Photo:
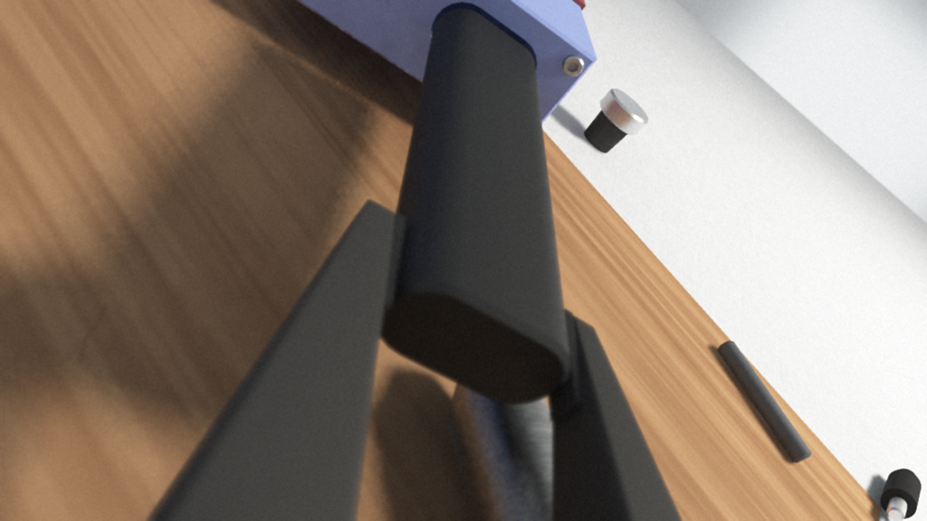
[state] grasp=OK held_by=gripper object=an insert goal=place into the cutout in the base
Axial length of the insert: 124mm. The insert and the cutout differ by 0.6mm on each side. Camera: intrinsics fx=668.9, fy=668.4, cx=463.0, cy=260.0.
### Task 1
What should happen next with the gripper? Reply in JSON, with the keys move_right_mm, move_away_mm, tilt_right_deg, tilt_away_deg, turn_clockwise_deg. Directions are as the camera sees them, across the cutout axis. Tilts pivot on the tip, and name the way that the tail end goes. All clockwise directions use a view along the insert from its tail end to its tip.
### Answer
{"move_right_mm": 0.0, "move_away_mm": -0.1, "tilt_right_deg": 0, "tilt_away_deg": 0, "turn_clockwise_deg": 0}
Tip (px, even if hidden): x=484, y=53
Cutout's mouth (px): x=484, y=49
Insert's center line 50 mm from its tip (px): x=481, y=131
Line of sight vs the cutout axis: 21°
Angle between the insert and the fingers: 0°
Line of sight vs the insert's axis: 21°
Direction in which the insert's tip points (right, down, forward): [0.04, -0.62, 0.78]
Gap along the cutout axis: 3 mm
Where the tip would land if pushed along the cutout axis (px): x=484, y=50
